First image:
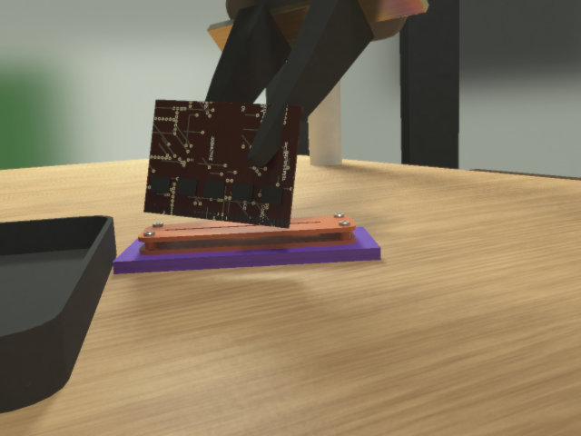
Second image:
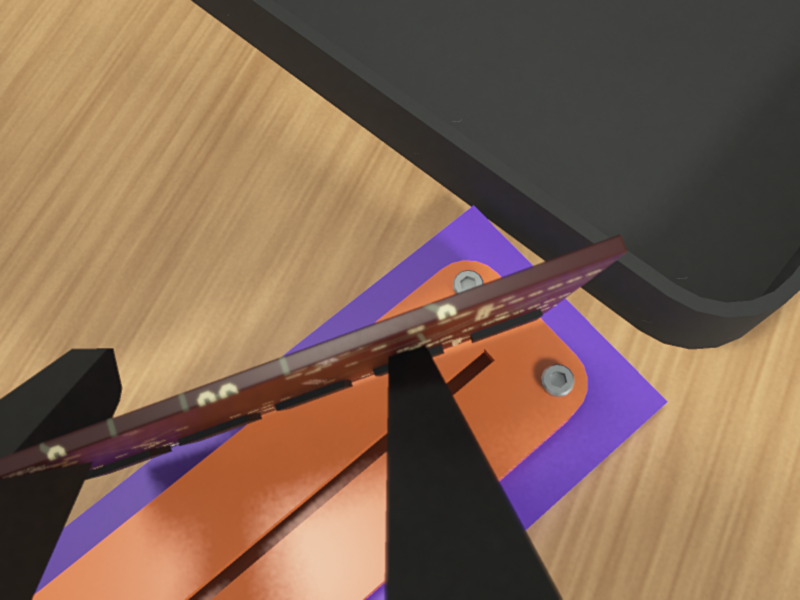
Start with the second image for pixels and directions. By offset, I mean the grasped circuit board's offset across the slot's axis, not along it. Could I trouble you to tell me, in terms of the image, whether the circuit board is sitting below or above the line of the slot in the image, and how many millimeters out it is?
Above, 17.2 mm

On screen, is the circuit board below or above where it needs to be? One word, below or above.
above

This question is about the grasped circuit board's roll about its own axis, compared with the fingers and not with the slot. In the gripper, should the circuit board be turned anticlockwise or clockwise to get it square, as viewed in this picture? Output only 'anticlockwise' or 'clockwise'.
clockwise

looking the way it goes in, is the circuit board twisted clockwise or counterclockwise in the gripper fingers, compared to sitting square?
counterclockwise

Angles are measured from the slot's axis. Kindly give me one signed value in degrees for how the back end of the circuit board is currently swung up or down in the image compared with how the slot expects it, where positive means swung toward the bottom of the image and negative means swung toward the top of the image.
+13°

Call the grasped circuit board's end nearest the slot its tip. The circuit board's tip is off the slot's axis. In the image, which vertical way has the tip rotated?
Up

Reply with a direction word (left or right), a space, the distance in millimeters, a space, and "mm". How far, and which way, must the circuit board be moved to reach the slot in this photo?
left 2.2 mm

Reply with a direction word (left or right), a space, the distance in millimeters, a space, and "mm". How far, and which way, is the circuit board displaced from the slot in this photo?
right 2.2 mm

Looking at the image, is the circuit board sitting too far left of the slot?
No

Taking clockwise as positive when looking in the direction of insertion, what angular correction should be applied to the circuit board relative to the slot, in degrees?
-21°
